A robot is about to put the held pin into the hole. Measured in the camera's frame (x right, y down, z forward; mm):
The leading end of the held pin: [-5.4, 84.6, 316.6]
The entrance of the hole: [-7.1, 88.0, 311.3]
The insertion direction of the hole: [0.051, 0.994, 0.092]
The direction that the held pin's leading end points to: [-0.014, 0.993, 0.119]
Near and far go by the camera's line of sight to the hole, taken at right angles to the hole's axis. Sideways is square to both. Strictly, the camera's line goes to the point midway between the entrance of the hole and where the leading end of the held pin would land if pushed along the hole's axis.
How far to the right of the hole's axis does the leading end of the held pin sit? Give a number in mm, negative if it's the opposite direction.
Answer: 2.0
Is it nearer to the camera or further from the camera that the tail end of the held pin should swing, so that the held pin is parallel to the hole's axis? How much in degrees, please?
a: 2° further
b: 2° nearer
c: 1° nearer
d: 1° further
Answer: a
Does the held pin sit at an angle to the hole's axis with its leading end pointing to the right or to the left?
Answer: left
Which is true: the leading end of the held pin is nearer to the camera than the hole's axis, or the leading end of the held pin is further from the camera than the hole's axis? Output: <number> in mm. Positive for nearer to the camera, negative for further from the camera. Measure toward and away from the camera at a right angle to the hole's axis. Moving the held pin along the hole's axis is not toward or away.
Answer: -5.5
